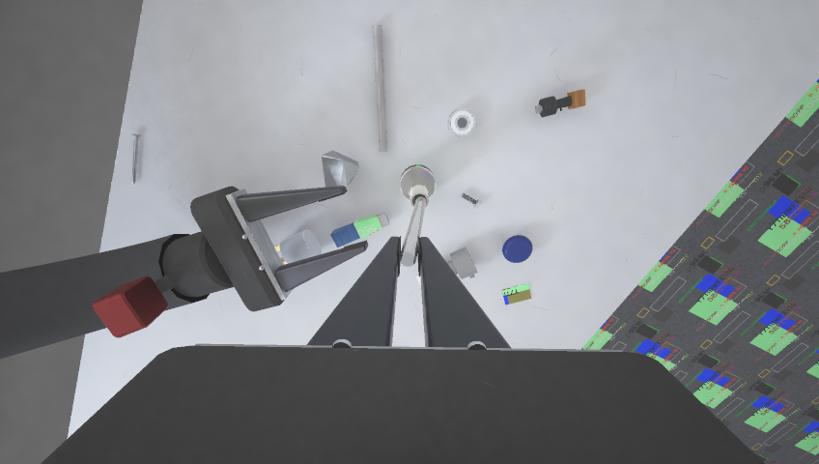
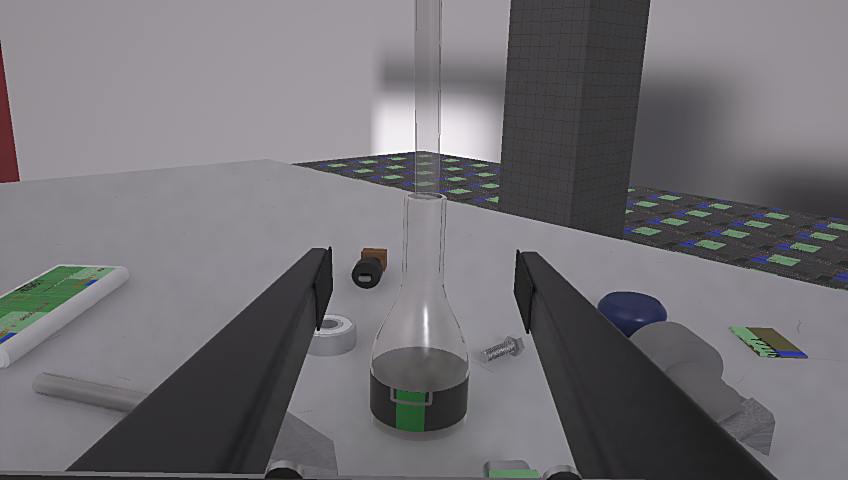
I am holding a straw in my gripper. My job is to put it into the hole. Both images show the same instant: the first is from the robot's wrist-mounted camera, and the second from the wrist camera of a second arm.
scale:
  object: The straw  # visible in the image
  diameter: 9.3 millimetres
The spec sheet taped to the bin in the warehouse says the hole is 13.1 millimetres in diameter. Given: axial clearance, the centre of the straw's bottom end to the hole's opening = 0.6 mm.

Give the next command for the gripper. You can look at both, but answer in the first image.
Tilt the straw's back end 5° right, pivoting on its tip. Then guide it straight in.
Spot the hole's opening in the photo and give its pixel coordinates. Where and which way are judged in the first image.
(419, 201)
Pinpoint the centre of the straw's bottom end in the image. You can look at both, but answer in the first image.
(420, 201)
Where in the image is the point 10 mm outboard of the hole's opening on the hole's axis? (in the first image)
(419, 204)
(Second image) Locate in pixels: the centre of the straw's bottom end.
(427, 194)
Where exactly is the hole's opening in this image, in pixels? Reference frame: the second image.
(425, 196)
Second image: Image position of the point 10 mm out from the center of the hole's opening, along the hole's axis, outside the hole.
(426, 169)
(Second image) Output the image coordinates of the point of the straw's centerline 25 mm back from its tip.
(427, 127)
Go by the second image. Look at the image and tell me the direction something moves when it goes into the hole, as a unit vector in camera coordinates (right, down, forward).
[-0.03, 0.96, 0.27]
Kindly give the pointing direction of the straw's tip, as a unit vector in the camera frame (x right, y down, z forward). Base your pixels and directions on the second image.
[0.00, 0.94, 0.35]
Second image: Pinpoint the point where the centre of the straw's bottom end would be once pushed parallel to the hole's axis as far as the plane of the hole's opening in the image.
(427, 195)
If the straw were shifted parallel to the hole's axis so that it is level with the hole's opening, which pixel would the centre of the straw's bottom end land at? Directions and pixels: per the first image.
(420, 201)
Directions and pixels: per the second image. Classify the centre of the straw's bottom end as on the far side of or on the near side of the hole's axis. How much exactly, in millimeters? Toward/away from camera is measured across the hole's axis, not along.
1.0 mm to the far side
